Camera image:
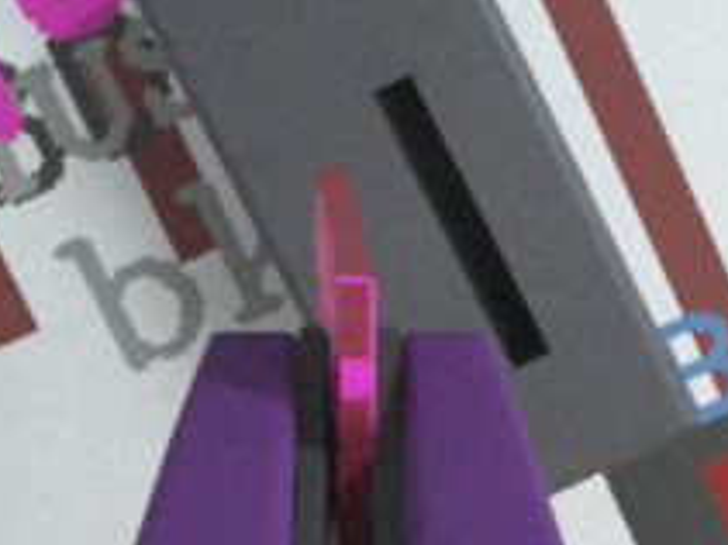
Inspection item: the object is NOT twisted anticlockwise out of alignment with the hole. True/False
True
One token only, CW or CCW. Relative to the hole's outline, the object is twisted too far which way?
CW
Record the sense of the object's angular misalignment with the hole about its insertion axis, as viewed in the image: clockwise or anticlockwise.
clockwise
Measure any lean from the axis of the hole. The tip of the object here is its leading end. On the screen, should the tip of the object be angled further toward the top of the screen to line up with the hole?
No
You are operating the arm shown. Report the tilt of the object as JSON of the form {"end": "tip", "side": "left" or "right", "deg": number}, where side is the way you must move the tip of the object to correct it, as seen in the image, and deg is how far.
{"end": "tip", "side": "right", "deg": 4}
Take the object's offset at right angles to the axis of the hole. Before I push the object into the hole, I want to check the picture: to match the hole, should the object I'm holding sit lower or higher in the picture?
higher
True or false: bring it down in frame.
False
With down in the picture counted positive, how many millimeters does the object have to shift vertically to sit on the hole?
-2.0 mm
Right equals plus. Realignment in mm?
9.8 mm
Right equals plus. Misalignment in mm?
-9.8 mm
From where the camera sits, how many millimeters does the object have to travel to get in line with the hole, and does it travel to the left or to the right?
9.8 mm, to the right
